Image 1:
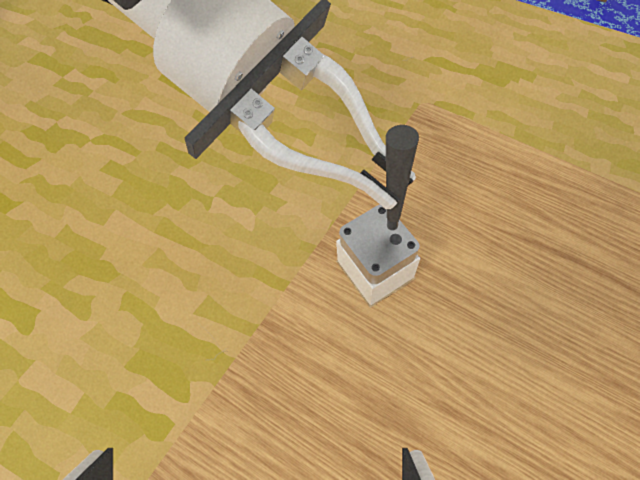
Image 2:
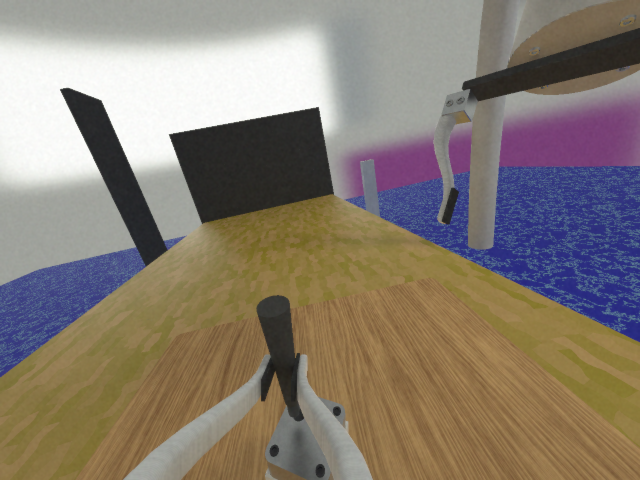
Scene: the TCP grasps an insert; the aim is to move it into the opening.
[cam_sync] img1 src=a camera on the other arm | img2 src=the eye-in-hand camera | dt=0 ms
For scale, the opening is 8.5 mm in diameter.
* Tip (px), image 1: [392, 225]
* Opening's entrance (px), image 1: [395, 239]
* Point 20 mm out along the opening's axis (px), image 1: [398, 224]
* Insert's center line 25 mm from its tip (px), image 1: [394, 204]
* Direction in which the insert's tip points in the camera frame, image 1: [0.09, 0.48, 0.87]
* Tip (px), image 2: [294, 411]
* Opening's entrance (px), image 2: [299, 414]
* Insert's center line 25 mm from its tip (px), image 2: [289, 385]
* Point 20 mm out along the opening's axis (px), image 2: [296, 394]
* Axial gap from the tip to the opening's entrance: 11 mm
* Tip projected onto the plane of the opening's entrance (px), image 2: [296, 422]
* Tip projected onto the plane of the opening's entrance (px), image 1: [391, 233]

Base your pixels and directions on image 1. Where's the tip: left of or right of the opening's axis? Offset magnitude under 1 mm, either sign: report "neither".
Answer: Left

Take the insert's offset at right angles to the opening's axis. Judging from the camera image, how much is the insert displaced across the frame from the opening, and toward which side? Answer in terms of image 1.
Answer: 4 mm toward the left

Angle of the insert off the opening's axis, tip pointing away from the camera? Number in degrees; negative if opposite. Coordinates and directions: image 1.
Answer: -2

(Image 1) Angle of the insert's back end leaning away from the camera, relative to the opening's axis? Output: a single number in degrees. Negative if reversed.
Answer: 2

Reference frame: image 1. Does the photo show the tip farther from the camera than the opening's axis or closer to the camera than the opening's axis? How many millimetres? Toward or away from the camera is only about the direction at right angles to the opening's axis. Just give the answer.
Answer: 3 mm farther

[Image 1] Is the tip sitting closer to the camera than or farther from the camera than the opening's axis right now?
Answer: Farther

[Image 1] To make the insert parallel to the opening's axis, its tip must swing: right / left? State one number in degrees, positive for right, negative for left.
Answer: -2

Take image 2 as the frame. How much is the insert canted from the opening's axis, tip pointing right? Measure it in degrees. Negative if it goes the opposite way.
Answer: 1
